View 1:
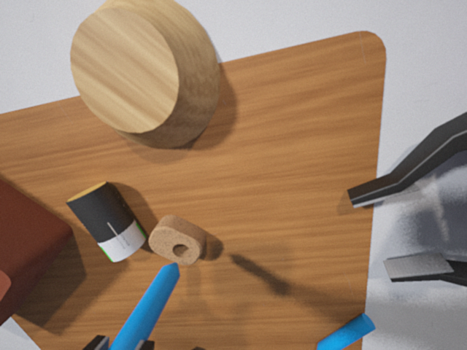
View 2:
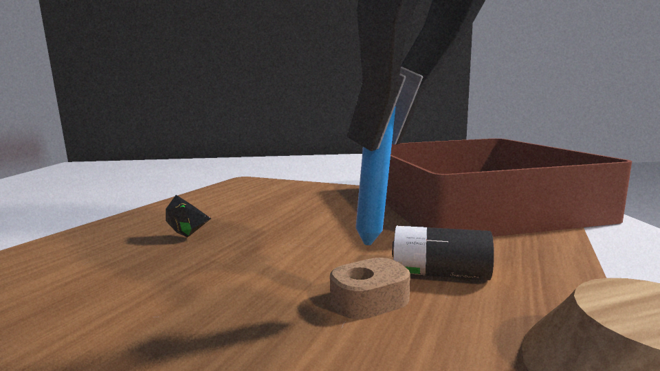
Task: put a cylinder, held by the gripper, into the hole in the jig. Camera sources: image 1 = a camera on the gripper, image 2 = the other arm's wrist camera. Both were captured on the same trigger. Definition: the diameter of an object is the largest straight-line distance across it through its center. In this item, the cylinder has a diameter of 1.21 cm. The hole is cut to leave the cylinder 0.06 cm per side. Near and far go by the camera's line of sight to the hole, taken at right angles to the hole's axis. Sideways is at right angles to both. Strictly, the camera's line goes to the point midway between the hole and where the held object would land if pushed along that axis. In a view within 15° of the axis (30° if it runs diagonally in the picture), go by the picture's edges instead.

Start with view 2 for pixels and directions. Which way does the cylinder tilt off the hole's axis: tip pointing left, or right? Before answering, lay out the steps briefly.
Tip at [367, 244]
30 mm back along its center line: [373, 179]
If it were straight, that would be at [367, 179]
The difference has a component of 6.7 px right
At about 2.31 px/mm, that's 6.7 / 2.31 = 2.9 mm
Its tail end leans asin(2.9 / 30) = 6° that way, so its tip points left
Final answer: left
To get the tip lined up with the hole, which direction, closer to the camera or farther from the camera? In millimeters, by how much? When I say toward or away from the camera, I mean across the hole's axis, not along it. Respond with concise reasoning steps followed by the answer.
View 2: tip at [367, 244], hole at [359, 273]
View 1: tip at [175, 264], hole at [181, 251]
Let g be the gap along the axis, d the offset away from view 2's camera, and s the offset to the right in view 2
s ≈ 3.6 mm
In view 2 it looks 13.0 mm out along the axis: 0.9 g + 0.44 d = 13.0
In view 1 it looks 0.1 mm across the axis (right is positive): -0.57 d - 0.82 s = 0.1
Solving: g = 17.1 mm, d = -5.4 mm
Final answer: 5.4 mm farther
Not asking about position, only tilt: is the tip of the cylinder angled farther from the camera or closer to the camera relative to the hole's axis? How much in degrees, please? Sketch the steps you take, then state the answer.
If it were straight, the cylinder would be seen about 68° from end-on
It's seen about 70° from end-on
Its tail end leans 70 - 68 = 2° farther from the camera, so its tip points closer to the camera
Final answer: 2 degrees closer
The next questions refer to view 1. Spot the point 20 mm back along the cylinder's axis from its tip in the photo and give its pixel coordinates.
[159, 292]
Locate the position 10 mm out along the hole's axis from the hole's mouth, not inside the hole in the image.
[176, 262]
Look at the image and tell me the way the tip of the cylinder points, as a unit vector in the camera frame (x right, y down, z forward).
[0.16, -0.32, 0.94]
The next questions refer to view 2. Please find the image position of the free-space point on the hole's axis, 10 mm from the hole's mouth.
[359, 253]
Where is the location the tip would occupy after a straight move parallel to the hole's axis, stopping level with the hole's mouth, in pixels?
[367, 278]
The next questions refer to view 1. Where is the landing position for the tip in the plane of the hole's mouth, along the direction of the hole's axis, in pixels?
[184, 244]
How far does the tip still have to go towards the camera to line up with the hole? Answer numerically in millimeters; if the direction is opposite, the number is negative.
-6.4
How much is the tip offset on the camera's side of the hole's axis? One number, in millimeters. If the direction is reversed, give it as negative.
6.4
